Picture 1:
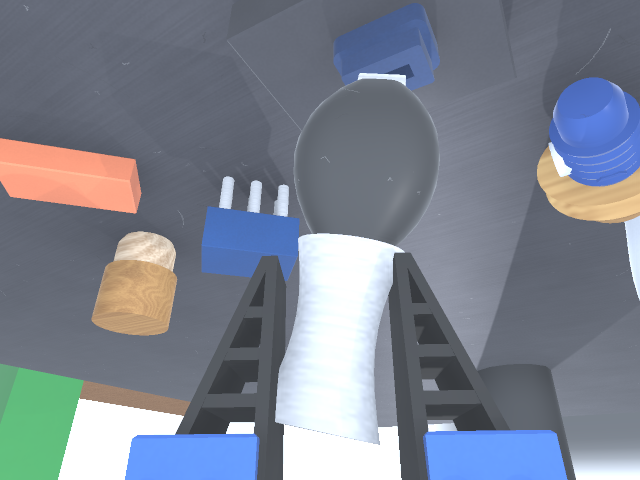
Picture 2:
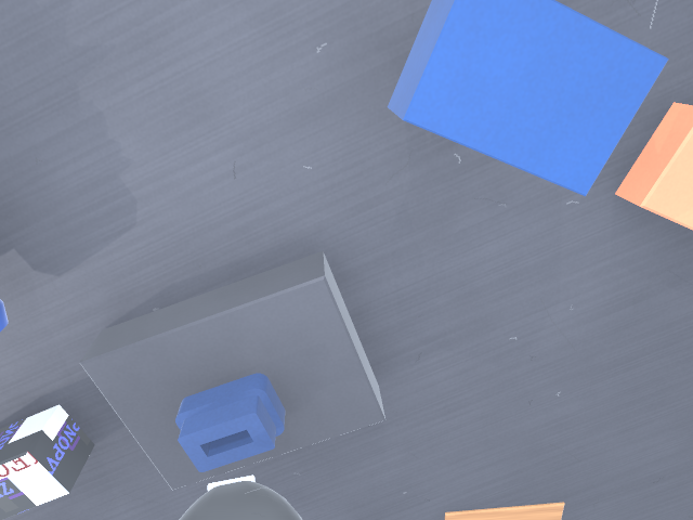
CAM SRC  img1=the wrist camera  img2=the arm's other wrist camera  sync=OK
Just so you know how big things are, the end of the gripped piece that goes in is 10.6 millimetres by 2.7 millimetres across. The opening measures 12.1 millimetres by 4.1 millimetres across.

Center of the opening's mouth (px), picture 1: [387, 79]
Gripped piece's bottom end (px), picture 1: [382, 78]
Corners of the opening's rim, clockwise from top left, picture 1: [361, 82], [408, 63], [414, 76], [368, 93]
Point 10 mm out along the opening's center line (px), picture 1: [390, 109]
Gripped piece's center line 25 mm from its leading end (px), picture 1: [365, 170]
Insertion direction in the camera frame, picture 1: [0.01, -0.87, 0.48]
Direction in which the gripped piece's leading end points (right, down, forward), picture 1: [0.20, -0.90, 0.39]
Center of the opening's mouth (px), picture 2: [226, 443]
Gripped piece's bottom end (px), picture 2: [231, 483]
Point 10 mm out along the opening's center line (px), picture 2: [220, 477]
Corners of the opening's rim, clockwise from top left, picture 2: [199, 445], [246, 429], [253, 441], [207, 457]
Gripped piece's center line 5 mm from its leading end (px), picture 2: [232, 500]
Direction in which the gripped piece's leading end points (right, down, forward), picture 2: [-0.27, -0.34, 0.90]
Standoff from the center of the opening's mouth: 6.3 mm
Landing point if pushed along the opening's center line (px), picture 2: [235, 462]
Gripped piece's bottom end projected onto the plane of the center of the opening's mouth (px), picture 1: [381, 59]
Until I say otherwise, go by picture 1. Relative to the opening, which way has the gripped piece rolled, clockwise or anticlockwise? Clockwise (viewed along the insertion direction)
Clockwise
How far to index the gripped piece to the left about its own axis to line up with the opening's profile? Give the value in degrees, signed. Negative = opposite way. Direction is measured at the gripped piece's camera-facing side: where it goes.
21
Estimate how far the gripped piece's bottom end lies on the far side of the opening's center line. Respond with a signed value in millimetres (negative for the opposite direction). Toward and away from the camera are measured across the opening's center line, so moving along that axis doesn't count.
-6.2
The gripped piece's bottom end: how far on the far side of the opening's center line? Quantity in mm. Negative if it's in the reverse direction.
-6.2
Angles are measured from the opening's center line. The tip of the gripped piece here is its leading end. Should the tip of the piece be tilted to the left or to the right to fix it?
The tip should be tilted to the left.
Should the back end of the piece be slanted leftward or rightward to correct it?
It should be slanted rightward.
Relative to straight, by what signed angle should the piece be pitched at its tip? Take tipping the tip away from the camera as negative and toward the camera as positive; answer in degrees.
-3°
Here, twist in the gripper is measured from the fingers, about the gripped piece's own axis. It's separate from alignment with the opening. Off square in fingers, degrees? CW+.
-6°
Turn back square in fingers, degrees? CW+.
+6°
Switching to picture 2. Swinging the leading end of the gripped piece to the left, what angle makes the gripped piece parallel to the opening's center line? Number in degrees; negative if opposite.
-10
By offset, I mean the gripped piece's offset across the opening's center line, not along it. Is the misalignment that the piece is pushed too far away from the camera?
Yes
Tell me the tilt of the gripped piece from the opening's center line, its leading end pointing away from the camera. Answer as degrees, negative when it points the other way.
6
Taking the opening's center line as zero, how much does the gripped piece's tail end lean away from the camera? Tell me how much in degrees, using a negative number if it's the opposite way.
-6
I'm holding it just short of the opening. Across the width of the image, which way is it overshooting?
To the right.
